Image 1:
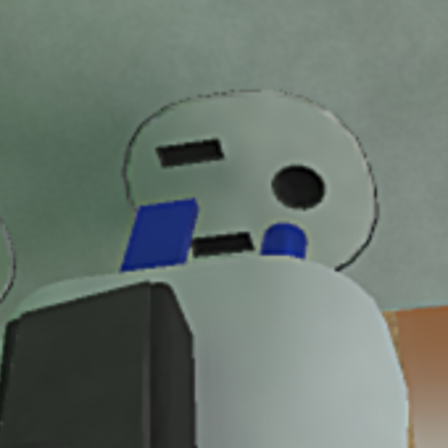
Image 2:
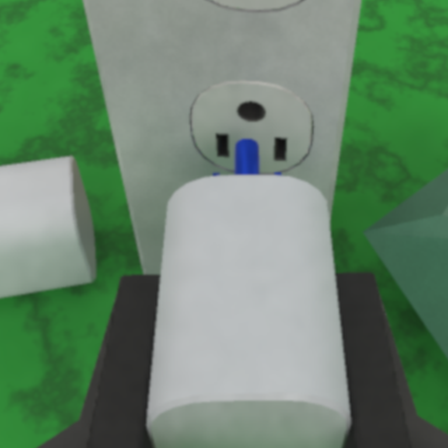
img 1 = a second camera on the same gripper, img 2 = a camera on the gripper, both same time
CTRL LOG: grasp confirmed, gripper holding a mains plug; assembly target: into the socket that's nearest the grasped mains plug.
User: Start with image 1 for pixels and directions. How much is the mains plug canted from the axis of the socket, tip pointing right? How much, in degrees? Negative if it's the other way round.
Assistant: -4
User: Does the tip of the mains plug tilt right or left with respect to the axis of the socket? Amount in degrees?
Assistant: Left, 4°
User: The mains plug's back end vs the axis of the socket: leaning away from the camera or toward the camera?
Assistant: Away
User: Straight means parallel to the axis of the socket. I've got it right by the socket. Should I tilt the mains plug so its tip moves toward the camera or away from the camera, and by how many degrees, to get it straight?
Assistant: Tip away from the camera, 4°
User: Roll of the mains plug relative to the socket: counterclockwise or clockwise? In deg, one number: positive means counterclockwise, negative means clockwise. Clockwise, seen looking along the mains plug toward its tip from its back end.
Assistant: 0
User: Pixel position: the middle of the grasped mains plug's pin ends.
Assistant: (233, 243)
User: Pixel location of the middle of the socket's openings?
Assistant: (248, 194)
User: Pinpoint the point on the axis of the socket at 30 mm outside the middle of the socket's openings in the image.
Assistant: (192, 369)
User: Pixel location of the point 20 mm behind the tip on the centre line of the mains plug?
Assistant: (204, 381)
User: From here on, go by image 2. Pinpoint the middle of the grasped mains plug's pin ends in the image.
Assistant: (247, 164)
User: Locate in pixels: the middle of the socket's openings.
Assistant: (251, 131)
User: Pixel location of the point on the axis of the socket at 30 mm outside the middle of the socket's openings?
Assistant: (236, 248)
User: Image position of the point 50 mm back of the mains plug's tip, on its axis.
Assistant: (248, 404)
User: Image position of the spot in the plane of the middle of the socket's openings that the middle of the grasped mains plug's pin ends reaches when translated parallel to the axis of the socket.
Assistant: (251, 131)
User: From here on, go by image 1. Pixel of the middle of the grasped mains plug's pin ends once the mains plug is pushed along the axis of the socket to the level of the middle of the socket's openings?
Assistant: (248, 194)
